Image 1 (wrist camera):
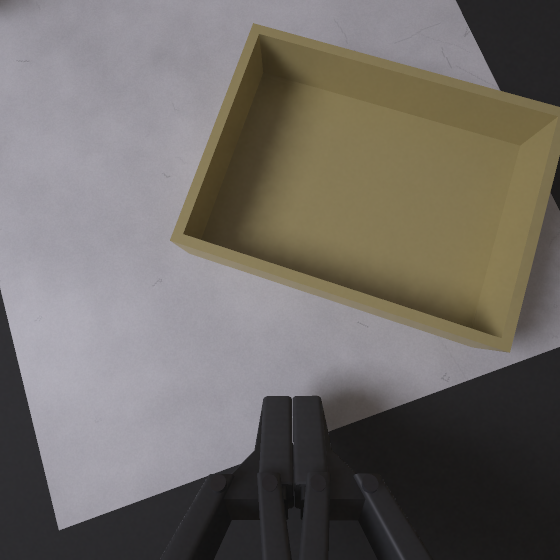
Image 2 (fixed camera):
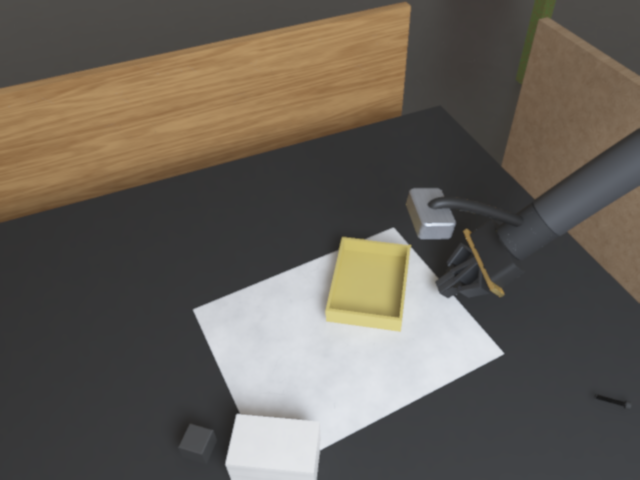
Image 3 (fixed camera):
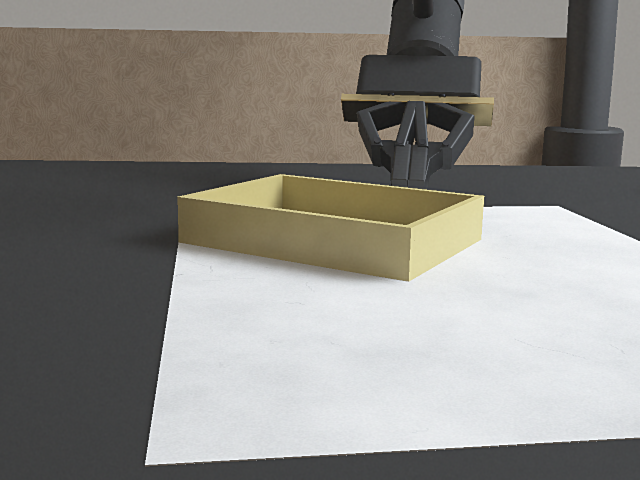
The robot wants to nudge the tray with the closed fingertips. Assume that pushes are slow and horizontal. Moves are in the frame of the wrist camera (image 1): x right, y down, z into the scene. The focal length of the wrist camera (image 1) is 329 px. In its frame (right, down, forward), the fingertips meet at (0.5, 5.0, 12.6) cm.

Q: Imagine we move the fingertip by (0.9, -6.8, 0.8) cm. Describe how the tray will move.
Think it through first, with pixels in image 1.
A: The push goes from (292, 411) to (314, 236).
In image 1, it goes mostly up.
The center of mass is at (362, 192). Projected to the push's height, it's at (365, 185).
The push's line passes left of the center of mass.
Pushing up, left of the center of mass, turns it clockwise.
Answer: It slides, and turns clockwise by about 5° (seen from above).
